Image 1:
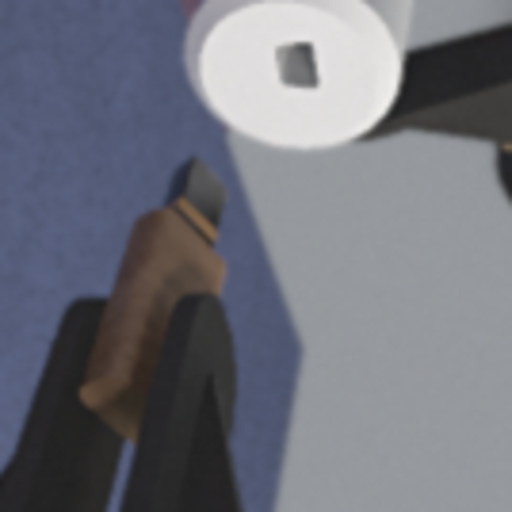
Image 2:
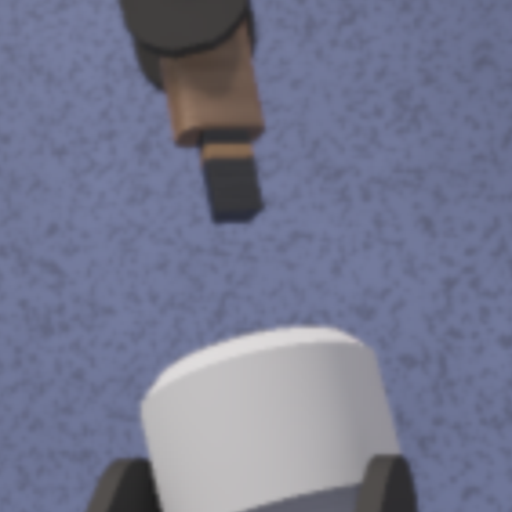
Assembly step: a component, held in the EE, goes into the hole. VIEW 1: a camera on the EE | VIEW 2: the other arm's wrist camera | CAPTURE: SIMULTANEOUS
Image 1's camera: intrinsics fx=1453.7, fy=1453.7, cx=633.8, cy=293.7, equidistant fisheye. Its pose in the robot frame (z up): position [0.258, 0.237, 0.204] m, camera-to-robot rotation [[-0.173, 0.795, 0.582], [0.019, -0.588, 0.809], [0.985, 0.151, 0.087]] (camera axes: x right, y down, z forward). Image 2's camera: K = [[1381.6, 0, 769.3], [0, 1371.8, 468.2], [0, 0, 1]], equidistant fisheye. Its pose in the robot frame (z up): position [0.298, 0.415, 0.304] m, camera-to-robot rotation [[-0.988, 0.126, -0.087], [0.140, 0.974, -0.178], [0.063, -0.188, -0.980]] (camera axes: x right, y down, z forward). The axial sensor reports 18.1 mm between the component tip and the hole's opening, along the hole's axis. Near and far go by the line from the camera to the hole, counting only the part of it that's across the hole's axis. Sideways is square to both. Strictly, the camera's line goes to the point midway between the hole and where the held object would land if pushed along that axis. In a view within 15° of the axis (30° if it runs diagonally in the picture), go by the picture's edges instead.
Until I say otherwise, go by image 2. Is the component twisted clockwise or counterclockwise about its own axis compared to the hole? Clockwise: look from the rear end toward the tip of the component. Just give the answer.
Counterclockwise
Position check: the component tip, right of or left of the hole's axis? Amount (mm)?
0 mm
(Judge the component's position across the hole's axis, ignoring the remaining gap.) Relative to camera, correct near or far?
Near
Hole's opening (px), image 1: [296, 66]
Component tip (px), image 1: [199, 178]
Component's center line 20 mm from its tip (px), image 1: [157, 325]
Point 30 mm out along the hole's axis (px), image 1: [246, 259]
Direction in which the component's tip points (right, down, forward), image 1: [-0.01, -0.72, 0.70]
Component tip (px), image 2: [236, 217]
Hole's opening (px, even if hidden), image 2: [265, 358]
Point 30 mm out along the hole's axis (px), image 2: [210, 91]
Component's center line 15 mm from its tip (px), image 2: [212, 95]
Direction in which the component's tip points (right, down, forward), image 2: [0.29, 0.95, -0.10]
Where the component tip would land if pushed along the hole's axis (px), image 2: [271, 375]
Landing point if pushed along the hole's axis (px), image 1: [233, 69]
